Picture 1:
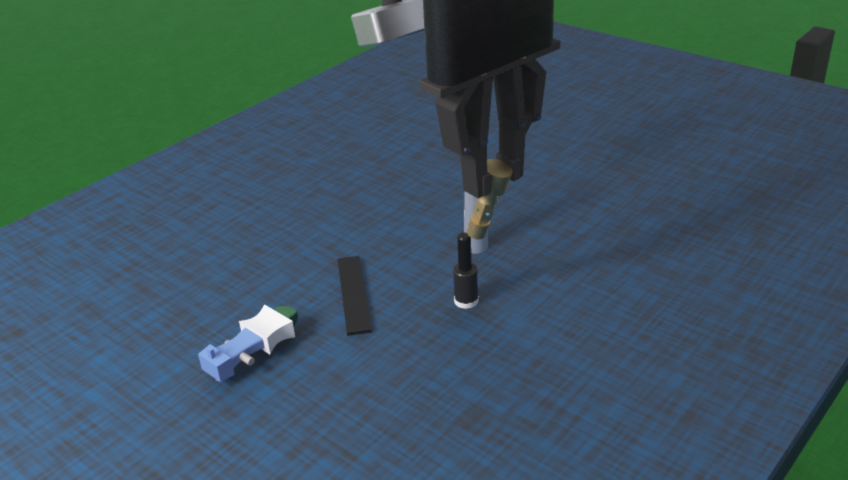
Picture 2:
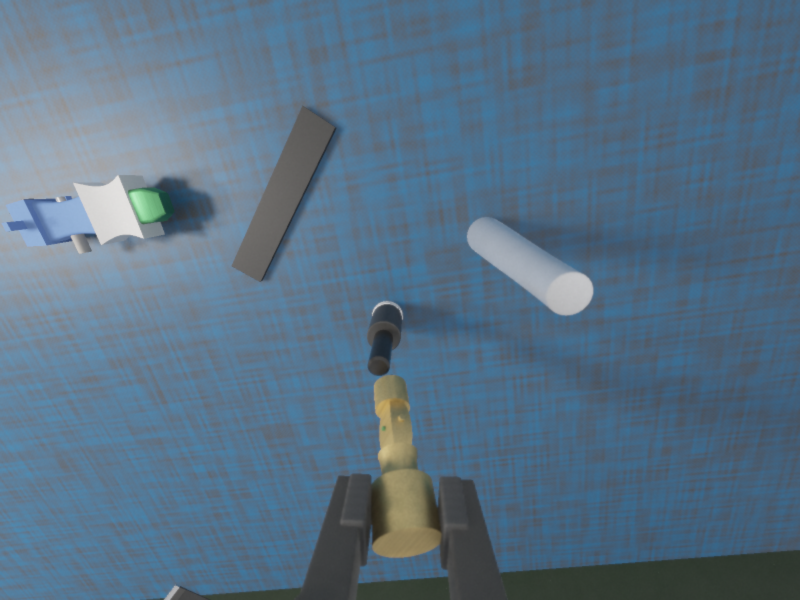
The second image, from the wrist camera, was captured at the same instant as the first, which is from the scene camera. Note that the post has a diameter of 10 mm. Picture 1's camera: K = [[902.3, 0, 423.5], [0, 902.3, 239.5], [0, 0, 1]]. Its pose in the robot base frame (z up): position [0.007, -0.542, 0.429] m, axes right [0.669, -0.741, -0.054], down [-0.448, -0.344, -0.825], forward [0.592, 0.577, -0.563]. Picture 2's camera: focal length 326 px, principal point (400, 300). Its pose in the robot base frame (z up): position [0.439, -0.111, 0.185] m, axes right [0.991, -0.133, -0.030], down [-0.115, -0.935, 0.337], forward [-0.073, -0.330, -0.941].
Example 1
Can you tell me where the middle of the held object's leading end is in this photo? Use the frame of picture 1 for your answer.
(475, 233)
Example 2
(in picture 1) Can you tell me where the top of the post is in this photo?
(464, 235)
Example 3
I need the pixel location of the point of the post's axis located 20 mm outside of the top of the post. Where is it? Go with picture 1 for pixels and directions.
(463, 212)
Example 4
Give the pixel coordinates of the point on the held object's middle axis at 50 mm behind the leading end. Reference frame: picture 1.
(494, 178)
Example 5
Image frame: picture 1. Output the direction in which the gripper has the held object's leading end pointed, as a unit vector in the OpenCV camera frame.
[-0.22, 0.75, 0.63]
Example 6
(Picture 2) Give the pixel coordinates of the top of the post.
(378, 367)
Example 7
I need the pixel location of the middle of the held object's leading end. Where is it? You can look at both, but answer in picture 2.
(390, 385)
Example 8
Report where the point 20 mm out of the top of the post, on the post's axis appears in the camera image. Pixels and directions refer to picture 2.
(373, 395)
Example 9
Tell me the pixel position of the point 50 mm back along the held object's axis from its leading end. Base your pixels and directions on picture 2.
(404, 509)
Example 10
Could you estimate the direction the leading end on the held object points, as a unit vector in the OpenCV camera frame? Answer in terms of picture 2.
[-0.11, -0.56, 0.82]
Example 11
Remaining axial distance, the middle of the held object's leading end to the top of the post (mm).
3 mm
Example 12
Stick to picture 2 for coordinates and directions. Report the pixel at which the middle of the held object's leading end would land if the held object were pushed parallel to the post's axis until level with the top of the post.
(390, 381)
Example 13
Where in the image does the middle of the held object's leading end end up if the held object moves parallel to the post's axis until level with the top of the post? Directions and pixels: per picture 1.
(475, 236)
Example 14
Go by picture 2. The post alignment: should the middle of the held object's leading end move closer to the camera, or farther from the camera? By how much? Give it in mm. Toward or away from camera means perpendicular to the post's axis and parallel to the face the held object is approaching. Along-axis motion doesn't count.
closer, 6 mm
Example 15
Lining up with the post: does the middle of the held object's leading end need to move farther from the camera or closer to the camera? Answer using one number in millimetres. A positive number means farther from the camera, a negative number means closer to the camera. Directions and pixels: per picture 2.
-6
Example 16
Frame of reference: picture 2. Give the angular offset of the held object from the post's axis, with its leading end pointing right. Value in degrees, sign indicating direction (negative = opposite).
-10
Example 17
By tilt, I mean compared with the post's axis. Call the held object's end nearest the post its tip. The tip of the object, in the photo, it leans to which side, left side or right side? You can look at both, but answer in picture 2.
left
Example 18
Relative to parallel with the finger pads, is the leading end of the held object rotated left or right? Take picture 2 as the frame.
left
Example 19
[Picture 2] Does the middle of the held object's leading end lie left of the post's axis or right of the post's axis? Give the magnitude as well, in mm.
right, 6 mm
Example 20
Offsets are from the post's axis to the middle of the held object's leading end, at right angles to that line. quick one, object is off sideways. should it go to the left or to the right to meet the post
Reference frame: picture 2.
to the left
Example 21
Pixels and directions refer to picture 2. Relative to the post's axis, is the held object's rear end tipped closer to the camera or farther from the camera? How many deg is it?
farther, 13 deg
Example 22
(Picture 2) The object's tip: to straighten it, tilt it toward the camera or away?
Away, by 13°.
